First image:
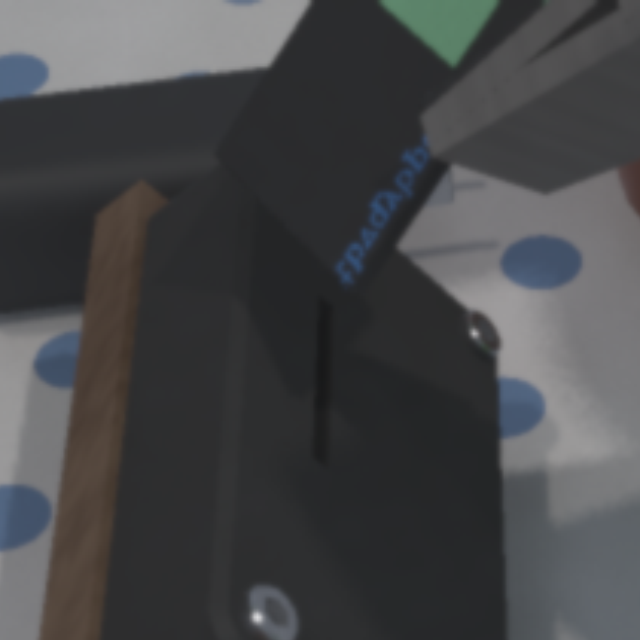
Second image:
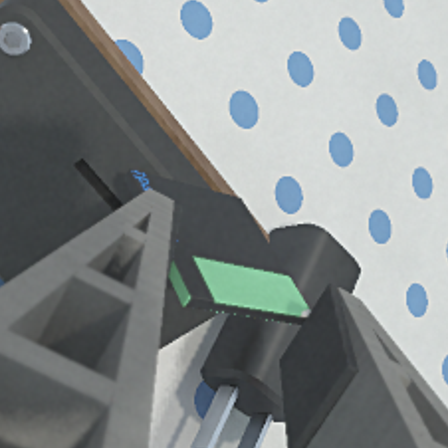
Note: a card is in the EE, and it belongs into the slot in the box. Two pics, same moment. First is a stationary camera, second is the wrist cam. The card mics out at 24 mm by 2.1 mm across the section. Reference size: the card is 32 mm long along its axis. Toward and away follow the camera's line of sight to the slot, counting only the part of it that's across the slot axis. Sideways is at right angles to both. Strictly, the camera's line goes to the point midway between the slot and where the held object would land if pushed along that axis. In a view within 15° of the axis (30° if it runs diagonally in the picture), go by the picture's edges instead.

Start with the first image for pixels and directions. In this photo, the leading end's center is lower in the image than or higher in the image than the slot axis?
Higher

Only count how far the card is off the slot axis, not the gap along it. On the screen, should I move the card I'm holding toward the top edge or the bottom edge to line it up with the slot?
bottom

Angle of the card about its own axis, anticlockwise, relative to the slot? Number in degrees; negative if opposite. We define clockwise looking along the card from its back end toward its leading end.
25

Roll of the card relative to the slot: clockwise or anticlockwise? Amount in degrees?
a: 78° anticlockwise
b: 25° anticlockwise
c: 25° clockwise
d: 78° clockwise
b

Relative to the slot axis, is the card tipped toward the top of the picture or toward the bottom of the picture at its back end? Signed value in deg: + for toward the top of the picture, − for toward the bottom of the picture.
20

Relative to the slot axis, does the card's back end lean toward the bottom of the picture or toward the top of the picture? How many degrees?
Up, 20°

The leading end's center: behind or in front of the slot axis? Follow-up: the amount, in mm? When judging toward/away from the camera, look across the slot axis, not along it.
In front, 8.7 mm

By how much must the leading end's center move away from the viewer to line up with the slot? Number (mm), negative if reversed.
8.7

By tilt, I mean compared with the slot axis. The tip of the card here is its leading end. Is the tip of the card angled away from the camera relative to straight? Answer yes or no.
no

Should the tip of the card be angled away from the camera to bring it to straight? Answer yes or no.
yes

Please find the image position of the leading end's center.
(286, 224)

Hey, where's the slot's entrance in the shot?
(323, 379)

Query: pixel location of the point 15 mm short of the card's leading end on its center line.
(371, 93)

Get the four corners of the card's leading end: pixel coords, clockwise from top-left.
(212, 154), (227, 161), (362, 296), (348, 291)

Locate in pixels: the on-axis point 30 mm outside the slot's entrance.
(543, 230)

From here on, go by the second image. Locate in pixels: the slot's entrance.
(118, 207)

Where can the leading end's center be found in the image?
(184, 187)

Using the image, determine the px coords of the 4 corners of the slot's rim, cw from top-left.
(72, 164), (82, 157), (161, 248), (151, 254)

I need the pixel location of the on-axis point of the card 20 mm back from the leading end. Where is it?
(224, 260)

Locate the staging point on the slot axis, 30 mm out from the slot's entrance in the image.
(95, 290)

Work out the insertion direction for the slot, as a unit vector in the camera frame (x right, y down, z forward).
[-0.01, -0.42, 0.91]

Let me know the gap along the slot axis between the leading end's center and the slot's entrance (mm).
11.6 mm

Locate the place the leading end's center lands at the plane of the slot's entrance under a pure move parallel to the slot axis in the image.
(187, 161)

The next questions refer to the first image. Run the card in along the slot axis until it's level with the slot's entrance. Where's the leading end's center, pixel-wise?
(203, 284)

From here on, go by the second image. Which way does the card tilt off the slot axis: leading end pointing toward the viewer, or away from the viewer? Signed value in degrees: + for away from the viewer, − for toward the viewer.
-9

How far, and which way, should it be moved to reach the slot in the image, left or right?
11.4 mm left
